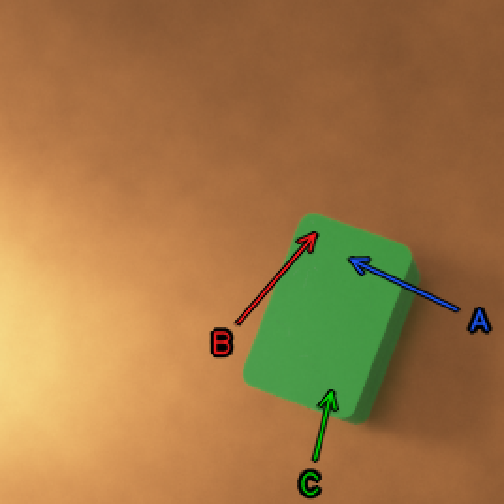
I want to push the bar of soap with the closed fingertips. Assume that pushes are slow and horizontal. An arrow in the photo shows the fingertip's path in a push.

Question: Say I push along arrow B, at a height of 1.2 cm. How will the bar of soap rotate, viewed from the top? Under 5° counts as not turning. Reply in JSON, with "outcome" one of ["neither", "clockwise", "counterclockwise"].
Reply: {"outcome": "clockwise"}
